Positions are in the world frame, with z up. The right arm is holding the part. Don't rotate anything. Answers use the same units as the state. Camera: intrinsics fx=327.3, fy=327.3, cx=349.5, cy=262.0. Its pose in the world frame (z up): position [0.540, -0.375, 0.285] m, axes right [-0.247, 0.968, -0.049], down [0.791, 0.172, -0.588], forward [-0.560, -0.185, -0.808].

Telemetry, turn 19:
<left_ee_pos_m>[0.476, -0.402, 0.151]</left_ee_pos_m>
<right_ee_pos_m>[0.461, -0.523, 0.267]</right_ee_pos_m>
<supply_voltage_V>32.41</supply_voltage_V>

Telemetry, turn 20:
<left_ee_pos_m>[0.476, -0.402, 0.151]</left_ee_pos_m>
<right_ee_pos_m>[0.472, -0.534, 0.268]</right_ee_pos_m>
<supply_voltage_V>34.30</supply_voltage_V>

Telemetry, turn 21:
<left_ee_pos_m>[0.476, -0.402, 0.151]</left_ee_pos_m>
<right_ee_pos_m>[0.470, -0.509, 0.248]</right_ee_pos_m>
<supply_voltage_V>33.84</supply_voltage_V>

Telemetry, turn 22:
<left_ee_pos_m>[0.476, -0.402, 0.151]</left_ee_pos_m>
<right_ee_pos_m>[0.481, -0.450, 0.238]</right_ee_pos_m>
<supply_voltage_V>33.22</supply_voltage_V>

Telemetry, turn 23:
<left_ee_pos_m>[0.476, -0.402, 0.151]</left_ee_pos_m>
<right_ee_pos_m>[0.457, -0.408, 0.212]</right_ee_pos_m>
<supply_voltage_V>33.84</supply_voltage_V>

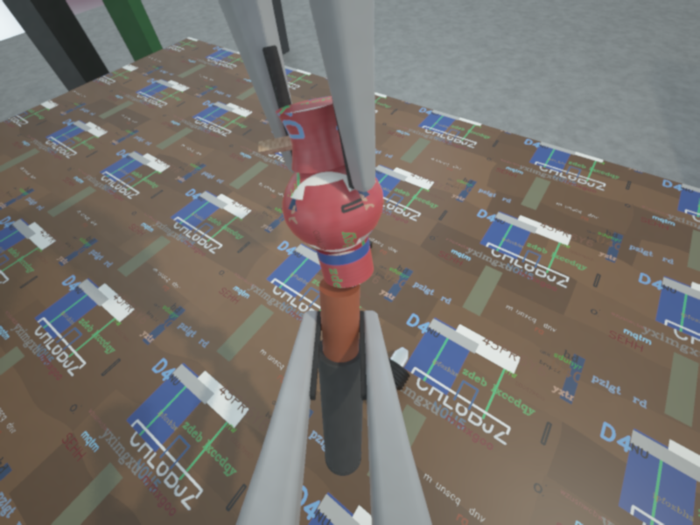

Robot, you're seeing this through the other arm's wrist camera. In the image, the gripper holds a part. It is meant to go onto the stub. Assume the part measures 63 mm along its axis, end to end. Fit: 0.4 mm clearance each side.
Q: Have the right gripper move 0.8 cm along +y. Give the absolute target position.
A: [0.457, -0.400, 0.212]
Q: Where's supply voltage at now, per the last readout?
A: 33.84 V
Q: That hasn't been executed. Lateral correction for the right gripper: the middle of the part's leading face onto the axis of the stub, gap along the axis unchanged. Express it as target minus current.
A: [0.003, -0.003, 0.001]
